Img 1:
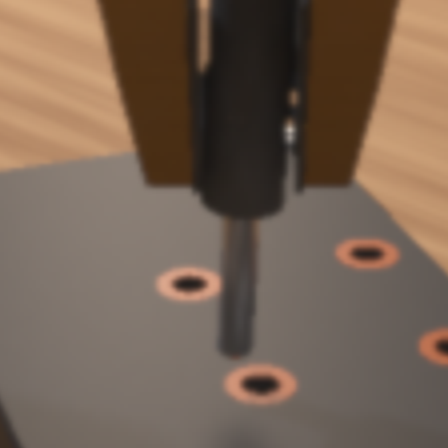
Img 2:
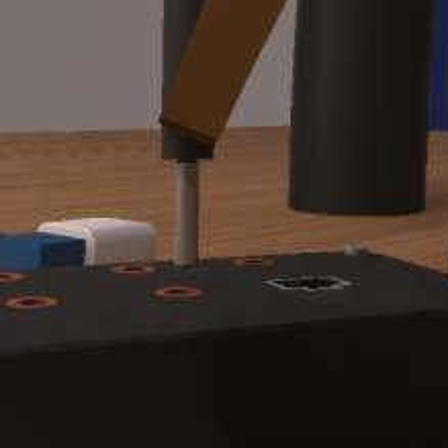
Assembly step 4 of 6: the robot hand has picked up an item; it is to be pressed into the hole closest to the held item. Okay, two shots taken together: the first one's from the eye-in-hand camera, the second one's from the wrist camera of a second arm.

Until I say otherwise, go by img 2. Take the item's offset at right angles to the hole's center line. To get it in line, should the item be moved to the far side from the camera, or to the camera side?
To the far side from the camera, 3.0 mm.
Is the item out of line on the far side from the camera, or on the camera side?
On the camera side, 3.0 mm.
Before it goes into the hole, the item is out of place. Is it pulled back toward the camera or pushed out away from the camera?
Pulled back
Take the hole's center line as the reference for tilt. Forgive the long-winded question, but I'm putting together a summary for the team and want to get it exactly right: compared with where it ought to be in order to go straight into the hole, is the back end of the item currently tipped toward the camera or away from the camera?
Away
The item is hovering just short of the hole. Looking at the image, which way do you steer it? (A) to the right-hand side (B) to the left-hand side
B
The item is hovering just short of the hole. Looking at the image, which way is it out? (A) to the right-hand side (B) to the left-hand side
A
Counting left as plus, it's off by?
-1.1 mm
